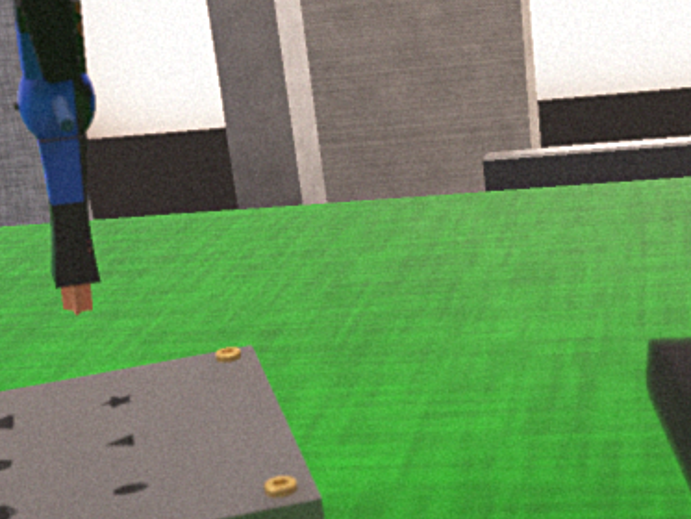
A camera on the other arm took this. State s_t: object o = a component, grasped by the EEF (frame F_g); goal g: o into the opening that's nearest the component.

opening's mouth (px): (118, 401)
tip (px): (78, 307)
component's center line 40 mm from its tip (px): (58, 112)
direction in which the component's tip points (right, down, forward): [-0.06, 0.74, 0.67]
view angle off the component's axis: 54 degrees
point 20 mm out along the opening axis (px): (97, 301)
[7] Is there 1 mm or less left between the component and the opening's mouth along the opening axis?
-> no
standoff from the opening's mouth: 19.4 mm
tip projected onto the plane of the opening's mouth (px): (99, 403)
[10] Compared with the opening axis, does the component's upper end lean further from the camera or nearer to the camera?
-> nearer
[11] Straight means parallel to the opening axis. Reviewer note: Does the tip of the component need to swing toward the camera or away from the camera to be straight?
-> The tip needs to swing 21° toward the camera.
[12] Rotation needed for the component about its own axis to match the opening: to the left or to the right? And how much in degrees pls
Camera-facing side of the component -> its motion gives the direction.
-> Unclear from this view: probably between 30 degrees left and 1 degree left. A closer look or another angle would help.
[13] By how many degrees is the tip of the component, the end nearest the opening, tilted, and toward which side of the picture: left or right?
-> 5° to the left
